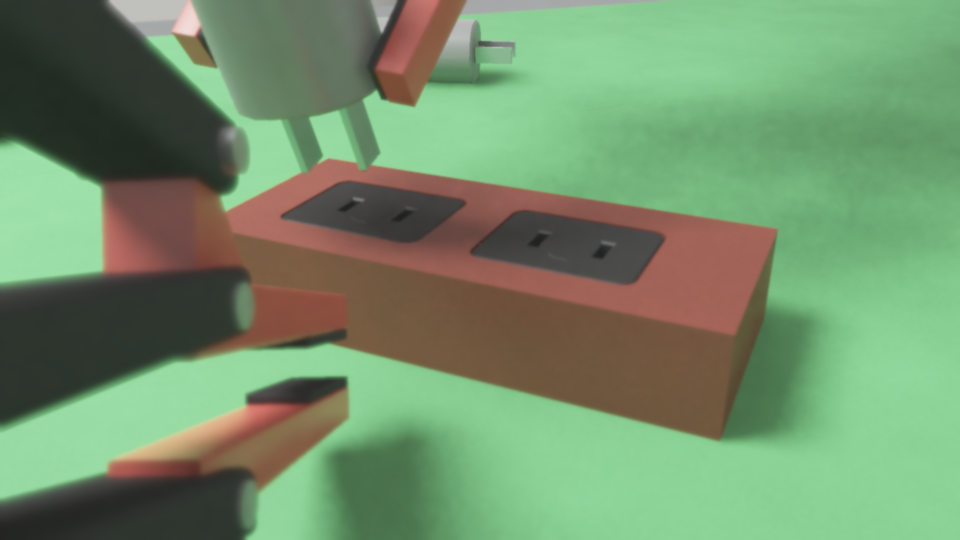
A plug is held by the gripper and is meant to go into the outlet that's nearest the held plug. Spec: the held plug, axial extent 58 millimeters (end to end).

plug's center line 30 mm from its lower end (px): (285, 10)
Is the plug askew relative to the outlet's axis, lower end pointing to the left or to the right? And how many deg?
right, 14 degrees
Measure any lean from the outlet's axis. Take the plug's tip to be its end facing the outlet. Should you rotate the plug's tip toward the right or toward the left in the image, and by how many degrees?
Toward the left, 14°
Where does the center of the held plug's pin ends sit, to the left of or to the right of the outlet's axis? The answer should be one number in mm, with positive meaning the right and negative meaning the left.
-6
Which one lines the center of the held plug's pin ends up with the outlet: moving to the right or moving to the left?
right
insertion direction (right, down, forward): [0.00, 0.90, 0.43]
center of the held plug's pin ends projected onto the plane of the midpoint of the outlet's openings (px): (346, 228)
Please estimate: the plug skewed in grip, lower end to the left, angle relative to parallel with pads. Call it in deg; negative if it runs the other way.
-14
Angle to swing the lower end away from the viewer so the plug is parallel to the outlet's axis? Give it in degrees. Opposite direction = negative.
-6
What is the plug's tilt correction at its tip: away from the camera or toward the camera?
The tip needs 6° toward the camera.
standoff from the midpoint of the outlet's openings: 13 mm
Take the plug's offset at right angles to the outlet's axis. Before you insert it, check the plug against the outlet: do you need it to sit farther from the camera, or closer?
Farther
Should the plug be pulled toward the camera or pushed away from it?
pushed
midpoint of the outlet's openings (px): (375, 209)
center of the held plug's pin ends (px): (341, 164)
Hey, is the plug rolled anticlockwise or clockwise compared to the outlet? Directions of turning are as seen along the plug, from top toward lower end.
anticlockwise
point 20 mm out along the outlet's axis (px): (369, 113)
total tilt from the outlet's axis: 16 degrees
